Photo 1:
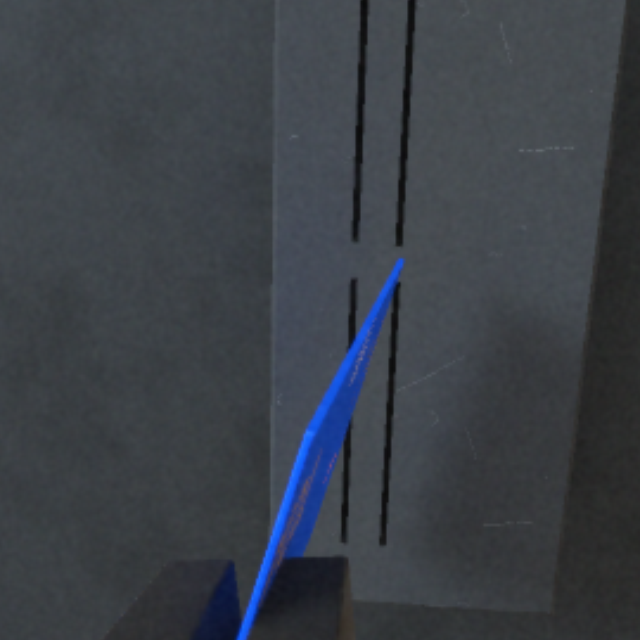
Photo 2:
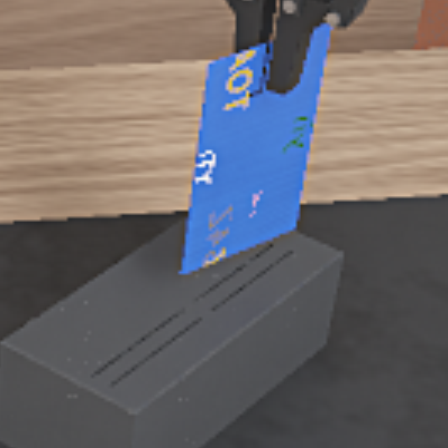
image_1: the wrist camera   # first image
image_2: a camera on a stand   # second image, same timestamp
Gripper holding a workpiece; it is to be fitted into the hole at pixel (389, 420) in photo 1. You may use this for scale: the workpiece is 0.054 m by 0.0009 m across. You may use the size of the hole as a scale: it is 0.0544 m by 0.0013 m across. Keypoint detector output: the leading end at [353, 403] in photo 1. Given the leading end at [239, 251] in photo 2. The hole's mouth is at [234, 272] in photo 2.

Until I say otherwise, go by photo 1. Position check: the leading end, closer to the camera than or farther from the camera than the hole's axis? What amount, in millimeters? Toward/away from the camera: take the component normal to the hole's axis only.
closer, 8 mm
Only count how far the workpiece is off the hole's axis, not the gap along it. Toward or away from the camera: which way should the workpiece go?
Away from the camera
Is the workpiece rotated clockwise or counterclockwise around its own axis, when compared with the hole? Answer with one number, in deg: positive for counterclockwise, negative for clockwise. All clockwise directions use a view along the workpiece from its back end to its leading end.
-15
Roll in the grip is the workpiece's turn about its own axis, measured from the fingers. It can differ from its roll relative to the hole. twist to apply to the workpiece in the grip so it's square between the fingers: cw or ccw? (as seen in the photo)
ccw
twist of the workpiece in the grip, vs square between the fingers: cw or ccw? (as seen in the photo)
cw
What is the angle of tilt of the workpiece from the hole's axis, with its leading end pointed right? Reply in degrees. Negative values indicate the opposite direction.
1
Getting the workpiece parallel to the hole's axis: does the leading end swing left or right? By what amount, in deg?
left, 1 degree
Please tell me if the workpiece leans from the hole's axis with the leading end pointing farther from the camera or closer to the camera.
farther
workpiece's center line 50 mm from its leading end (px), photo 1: [299, 523]
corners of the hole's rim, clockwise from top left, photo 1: [393, 287], [400, 288], [385, 541], [379, 541]
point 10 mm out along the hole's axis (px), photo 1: [384, 440]
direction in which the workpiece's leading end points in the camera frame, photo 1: [-0.02, -0.34, 0.94]
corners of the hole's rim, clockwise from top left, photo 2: [193, 300], [271, 243], [274, 244], [196, 302]
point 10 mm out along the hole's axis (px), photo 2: [238, 249]
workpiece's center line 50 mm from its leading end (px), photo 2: [257, 134]
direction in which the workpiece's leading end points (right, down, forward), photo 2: [-0.02, 0.78, 0.63]
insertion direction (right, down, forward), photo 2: [-0.03, 0.80, 0.60]
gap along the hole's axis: 16 mm
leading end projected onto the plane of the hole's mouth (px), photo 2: [233, 287]
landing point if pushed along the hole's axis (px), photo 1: [364, 373]
